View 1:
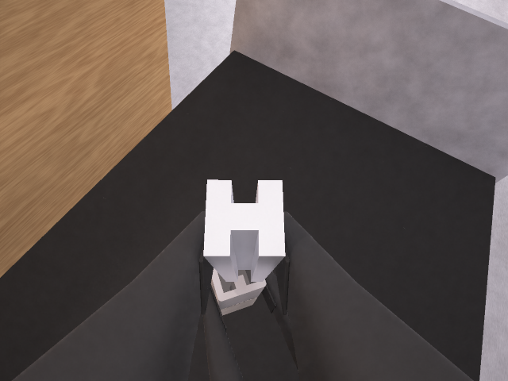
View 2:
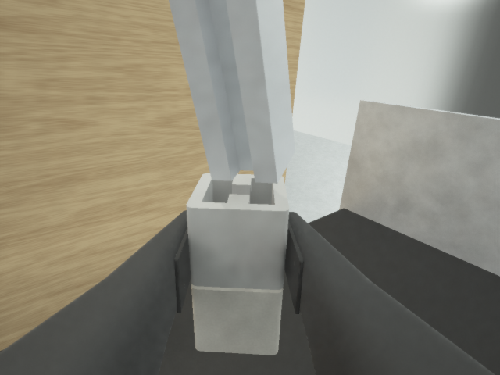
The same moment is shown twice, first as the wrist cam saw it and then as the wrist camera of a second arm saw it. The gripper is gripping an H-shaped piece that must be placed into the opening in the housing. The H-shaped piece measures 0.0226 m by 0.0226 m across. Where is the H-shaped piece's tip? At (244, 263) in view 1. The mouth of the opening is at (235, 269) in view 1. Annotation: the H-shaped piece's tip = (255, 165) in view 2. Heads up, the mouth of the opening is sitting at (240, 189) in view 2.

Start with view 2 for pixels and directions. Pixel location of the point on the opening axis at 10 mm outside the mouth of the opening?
(240, 162)
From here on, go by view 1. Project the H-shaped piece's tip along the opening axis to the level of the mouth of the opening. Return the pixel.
(242, 267)
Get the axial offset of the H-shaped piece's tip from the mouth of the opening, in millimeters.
9.2 mm
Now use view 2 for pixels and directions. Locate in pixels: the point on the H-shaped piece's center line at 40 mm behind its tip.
(235, 37)
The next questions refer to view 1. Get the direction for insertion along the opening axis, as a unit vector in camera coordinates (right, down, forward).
[-0.12, 0.51, 0.85]
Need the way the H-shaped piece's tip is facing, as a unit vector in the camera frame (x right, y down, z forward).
[-0.02, 0.34, 0.94]
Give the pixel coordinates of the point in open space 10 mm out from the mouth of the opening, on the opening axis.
(236, 264)
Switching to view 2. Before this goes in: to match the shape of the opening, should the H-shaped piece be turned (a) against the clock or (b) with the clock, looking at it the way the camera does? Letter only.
a
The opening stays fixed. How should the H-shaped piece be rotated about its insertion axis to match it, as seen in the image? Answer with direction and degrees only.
counterclockwise 19 degrees
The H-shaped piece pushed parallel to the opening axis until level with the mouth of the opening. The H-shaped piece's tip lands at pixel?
(254, 190)
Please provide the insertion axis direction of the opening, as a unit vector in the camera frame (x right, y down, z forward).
[-0.02, 0.93, 0.38]
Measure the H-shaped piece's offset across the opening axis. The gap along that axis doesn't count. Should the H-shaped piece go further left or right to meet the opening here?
left
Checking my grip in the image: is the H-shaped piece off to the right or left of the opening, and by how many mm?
Right, 5.0 mm
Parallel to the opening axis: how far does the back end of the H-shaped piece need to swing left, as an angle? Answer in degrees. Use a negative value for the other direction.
-10
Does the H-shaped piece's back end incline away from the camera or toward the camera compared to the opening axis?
toward
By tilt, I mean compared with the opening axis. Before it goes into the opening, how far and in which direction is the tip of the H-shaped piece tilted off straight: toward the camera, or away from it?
8° away from the camera
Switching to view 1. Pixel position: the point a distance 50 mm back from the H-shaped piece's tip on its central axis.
(244, 250)
